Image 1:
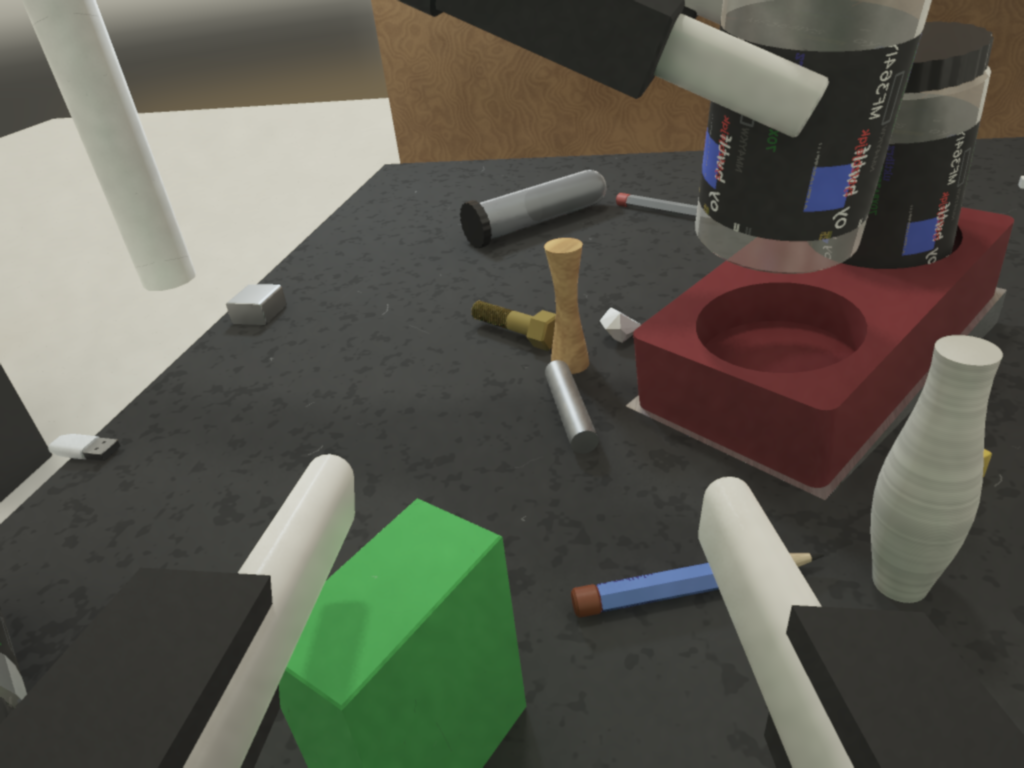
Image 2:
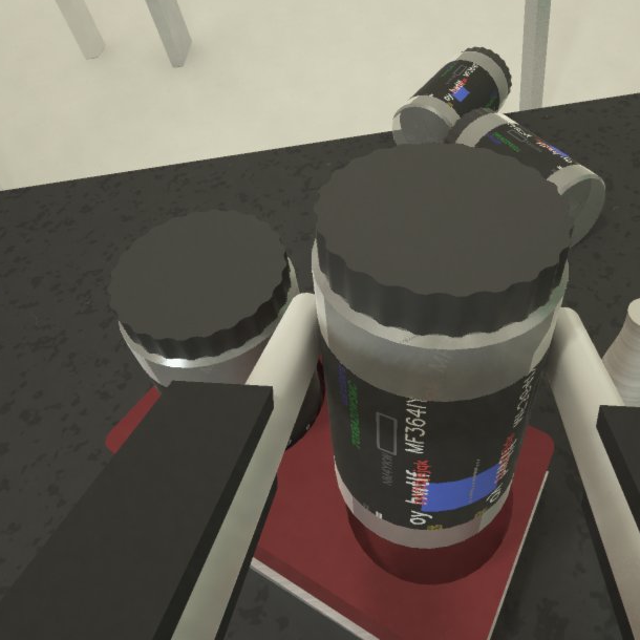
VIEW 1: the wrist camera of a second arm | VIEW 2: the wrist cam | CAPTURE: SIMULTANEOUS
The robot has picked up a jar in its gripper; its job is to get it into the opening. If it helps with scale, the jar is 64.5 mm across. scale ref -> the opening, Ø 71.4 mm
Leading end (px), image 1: [774, 234]
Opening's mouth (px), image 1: [778, 323]
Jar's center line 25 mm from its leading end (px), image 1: [786, 177]
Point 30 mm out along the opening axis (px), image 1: [782, 264]
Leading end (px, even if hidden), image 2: [424, 457]
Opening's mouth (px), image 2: [429, 488]
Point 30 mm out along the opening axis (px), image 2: [431, 460]
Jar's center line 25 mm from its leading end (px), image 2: [427, 418]
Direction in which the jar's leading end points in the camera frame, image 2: [-0.04, 0.78, 0.63]
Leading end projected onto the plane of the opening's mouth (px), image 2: [421, 497]
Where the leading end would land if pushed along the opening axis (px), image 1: [770, 319]
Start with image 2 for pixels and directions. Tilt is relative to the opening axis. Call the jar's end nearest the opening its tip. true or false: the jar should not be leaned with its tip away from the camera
false
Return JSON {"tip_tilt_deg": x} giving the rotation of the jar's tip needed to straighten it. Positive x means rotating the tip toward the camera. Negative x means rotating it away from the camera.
{"tip_tilt_deg": -7.6}
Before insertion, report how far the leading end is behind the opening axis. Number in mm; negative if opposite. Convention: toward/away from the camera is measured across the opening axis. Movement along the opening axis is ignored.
-4.0
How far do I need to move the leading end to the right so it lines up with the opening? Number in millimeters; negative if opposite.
3.0
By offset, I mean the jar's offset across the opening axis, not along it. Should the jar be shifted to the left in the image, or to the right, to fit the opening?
It should be shifted to the right.
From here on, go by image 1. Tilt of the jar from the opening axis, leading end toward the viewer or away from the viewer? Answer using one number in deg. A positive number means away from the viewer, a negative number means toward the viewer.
1.1
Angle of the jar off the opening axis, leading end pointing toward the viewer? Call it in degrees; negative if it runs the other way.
-1.1
